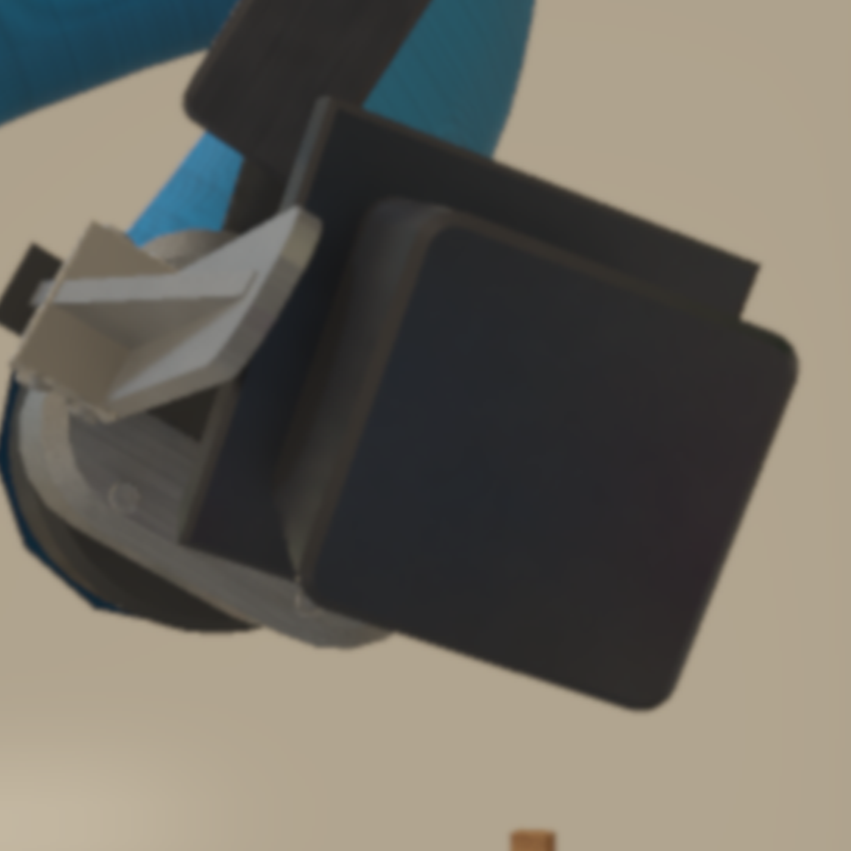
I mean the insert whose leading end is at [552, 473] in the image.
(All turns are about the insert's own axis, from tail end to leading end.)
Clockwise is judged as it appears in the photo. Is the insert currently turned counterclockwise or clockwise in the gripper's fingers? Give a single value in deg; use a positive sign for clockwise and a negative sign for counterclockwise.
-11.8
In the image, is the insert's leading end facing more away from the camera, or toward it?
Toward
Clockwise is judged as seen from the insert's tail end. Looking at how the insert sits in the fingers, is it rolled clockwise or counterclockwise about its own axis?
Clockwise
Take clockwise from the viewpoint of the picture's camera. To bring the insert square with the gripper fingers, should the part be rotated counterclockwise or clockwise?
Clockwise
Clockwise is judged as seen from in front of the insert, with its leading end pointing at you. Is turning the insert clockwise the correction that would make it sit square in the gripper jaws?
Yes
